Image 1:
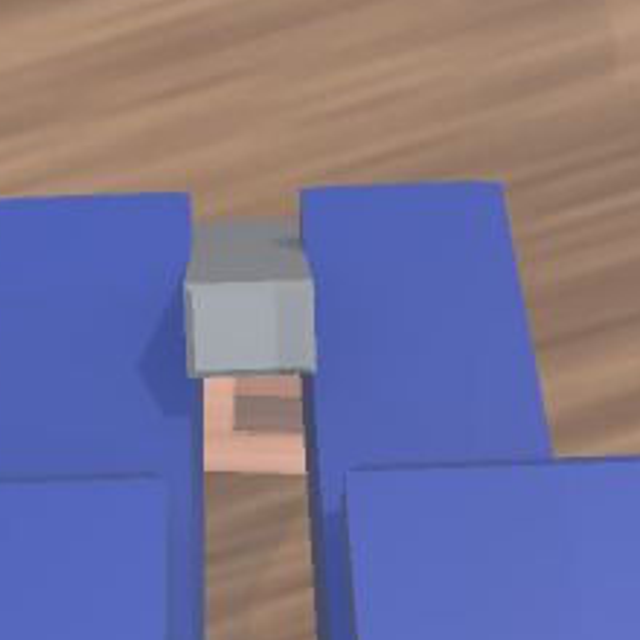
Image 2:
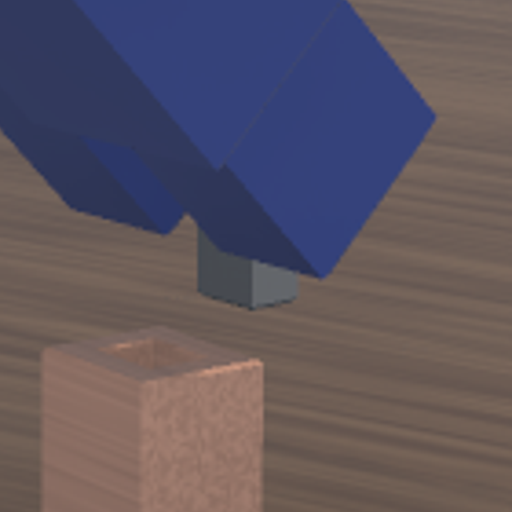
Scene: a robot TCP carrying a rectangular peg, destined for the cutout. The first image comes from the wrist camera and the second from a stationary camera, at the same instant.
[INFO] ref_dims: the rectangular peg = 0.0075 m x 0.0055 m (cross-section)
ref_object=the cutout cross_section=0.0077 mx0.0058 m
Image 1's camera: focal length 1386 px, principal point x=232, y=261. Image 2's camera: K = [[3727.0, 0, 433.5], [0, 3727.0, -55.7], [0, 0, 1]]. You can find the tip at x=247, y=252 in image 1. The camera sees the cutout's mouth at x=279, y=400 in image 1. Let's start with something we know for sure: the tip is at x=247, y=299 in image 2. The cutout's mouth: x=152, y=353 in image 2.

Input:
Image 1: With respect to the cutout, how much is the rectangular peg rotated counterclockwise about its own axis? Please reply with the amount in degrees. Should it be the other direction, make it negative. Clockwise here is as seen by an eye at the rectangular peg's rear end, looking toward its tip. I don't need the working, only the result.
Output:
4
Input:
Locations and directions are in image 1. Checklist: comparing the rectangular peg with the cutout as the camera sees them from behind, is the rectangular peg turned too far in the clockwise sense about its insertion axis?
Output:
No
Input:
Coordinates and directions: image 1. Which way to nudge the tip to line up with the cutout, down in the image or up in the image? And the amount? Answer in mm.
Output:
down, 13.0 mm
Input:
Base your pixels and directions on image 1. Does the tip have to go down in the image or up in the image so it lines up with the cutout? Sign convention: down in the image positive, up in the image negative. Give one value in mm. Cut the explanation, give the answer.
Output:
13.0
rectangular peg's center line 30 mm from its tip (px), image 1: x=249, y=317
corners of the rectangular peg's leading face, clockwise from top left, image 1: x=206, y=226, x=285, y=223, x=287, y=277, x=208, y=280
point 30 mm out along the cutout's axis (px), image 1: x=293, y=512
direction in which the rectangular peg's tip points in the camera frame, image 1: [0.01, -0.14, 0.99]
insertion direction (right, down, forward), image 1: [0.01, -0.14, 0.99]
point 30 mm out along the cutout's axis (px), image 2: x=153, y=16
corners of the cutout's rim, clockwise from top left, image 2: x=99, y=348, x=153, y=338, x=204, y=357, x=150, y=367
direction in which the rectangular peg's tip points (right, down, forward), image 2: [-0.02, 0.99, 0.15]
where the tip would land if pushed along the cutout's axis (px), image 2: x=247, y=323
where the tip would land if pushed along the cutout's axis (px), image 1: x=247, y=248
